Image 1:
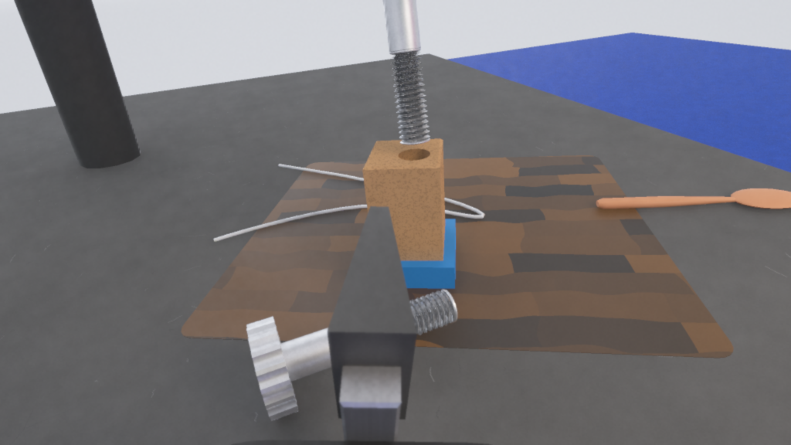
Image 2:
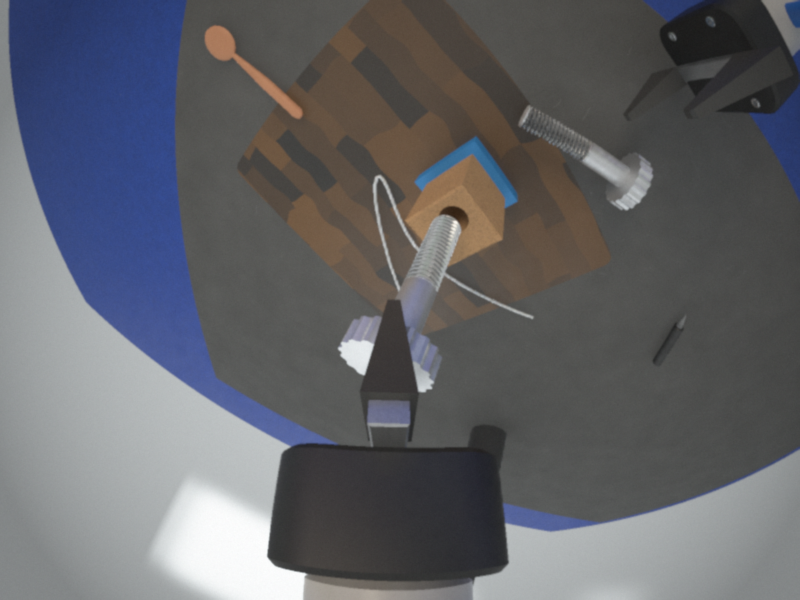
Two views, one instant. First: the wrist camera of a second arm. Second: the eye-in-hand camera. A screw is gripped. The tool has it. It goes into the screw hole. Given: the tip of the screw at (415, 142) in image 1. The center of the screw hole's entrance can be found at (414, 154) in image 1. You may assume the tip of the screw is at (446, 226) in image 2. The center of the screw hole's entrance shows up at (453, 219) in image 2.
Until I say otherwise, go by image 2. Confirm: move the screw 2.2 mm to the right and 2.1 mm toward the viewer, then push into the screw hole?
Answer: Not yet. Tilt the screw's rear end 2 deg to the right and 10 deg toward the viewer, pivoting on its tip. Then make that move, and guide it straight in.
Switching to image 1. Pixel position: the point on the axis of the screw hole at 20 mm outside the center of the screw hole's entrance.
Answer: (411, 116)
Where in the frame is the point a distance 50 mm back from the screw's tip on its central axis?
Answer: (403, 38)
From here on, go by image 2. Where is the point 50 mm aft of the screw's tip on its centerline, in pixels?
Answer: (415, 297)
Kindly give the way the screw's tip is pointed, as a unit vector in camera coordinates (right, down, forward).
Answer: [0.35, -0.76, 0.56]
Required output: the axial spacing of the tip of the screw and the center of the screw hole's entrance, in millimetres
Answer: 5.6 mm
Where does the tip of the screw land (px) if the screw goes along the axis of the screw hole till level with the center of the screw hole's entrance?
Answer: (448, 221)
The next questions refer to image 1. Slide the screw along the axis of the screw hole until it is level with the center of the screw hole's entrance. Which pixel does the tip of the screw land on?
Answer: (415, 152)
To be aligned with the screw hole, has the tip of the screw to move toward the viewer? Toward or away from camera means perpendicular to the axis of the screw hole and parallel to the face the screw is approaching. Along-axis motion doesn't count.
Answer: Yes
